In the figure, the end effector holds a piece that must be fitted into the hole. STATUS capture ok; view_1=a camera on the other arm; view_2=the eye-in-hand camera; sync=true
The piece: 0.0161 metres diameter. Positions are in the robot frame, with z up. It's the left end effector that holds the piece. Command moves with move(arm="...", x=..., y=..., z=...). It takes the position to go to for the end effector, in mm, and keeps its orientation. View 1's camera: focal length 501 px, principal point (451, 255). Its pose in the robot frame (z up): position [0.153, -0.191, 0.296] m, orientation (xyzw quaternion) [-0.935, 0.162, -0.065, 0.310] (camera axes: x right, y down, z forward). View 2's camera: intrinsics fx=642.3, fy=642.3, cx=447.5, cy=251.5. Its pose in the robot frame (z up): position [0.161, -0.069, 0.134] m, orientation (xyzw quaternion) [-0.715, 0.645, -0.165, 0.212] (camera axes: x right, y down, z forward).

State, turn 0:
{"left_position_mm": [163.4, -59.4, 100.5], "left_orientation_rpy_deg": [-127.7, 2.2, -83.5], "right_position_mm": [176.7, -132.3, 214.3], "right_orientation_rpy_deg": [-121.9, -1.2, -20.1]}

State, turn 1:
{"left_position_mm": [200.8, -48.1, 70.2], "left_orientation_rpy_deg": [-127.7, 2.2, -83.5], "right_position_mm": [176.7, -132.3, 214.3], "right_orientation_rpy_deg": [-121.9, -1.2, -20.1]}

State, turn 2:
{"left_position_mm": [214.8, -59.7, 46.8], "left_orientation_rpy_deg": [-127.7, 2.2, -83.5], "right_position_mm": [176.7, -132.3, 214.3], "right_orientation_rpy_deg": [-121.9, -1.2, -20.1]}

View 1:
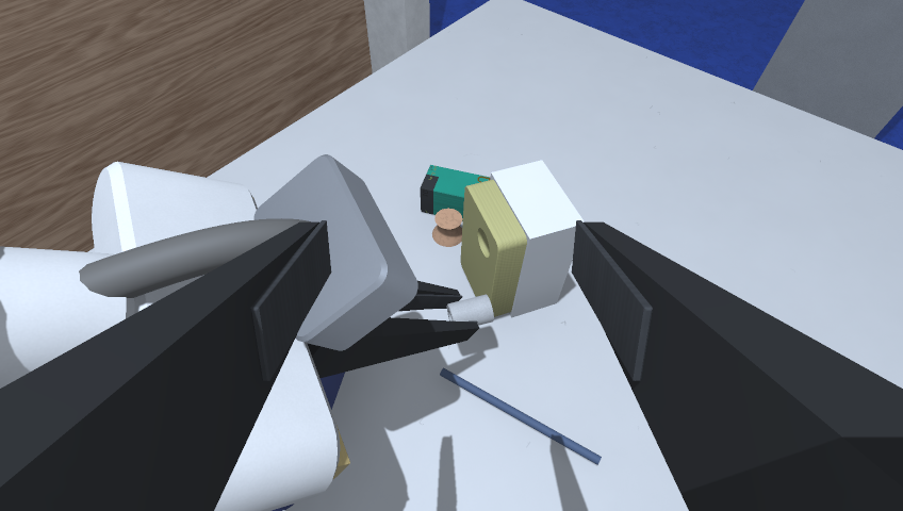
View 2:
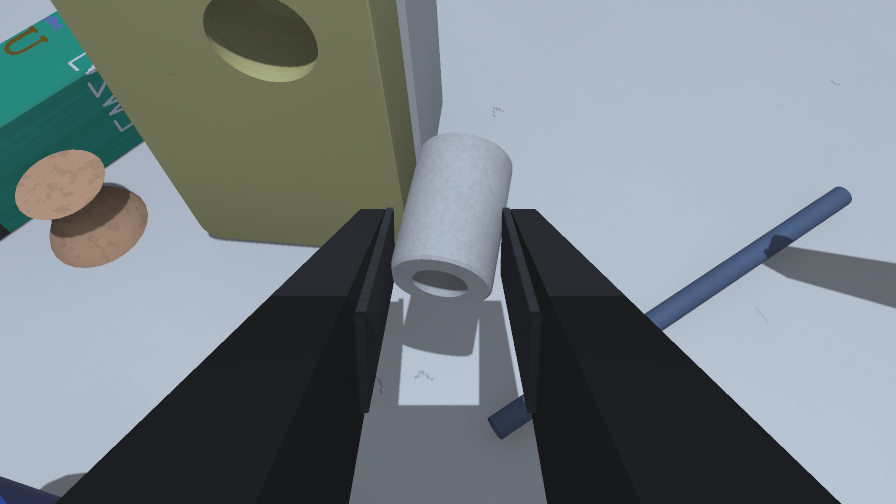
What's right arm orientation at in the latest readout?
[-121.9, -1.2, -20.1]
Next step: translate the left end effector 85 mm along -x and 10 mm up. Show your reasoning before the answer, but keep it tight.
Now at [214.8, -59.7, 46.8]
Move by [-85.0, 0.0, 10.0]
x: 214.8 - 85.0 = 129.8
y: -59.7 + 0.0 = -59.7
z: 46.8 + 10.0 = 56.8
Answer: move(arm="left", x=129.8, y=-59.7, z=56.8)
